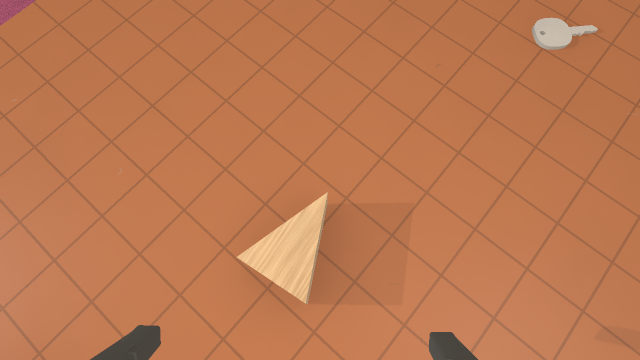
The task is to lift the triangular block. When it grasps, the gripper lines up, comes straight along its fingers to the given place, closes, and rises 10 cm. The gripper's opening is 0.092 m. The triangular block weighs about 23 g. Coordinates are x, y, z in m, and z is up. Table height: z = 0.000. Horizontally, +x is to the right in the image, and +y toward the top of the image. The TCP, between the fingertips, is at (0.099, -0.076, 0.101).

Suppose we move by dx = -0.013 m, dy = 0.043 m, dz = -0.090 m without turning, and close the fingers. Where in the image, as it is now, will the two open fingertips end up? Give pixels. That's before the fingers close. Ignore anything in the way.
(211, 249) and (360, 251)

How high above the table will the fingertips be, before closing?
0.010 m

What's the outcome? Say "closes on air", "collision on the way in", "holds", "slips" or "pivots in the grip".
holds

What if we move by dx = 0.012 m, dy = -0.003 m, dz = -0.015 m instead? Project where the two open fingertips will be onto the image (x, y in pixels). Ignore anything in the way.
(207, 341) and (450, 347)

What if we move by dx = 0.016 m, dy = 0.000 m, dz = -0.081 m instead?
(252, 324) and (418, 328)
